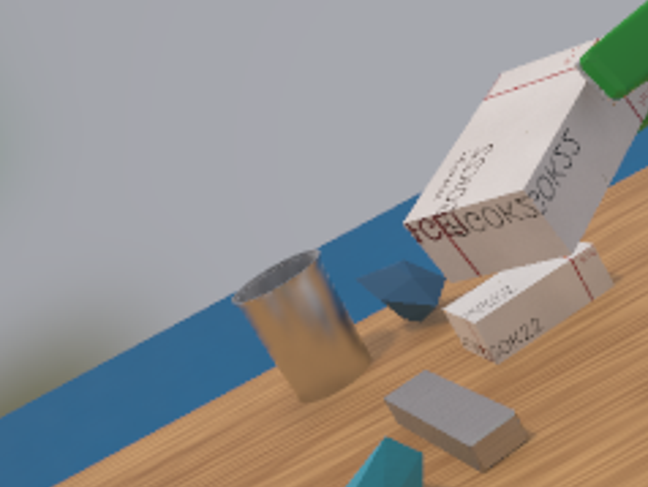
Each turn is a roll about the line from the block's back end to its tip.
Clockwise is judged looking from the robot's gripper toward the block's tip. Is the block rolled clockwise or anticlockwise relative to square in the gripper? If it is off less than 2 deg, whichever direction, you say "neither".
anticlockwise
